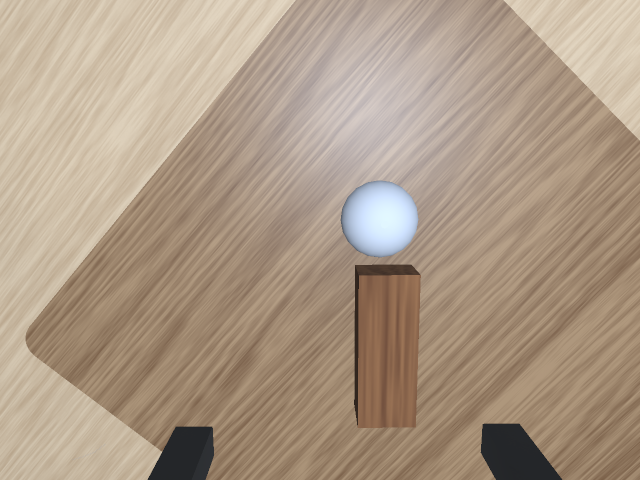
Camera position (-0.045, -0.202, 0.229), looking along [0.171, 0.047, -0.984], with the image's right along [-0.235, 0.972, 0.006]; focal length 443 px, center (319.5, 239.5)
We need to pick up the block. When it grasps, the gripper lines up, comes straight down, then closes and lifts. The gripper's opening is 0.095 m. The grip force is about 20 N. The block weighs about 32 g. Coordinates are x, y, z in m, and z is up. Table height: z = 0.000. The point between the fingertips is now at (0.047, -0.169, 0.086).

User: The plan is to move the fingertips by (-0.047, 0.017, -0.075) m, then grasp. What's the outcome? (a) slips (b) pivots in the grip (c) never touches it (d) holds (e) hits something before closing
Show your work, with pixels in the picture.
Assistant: Open fingertips: (298, 272) and (485, 271)
Their height above the table: 0.011 m
Way in: clear.
The fingers overlap it by 0.011 m from their tips.
Width at the pads: 0.029 m
Once gripped, the pads press on it head-on.
Weight: about 32 g
Center of mass: (384, 344), 0.039 m horizontally from the middle of where it's gripped
The pads can hold that.
Answer: d

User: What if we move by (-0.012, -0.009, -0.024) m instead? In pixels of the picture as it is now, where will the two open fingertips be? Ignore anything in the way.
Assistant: (212, 371) and (446, 369)

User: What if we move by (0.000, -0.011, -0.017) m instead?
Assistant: (197, 405) and (438, 403)
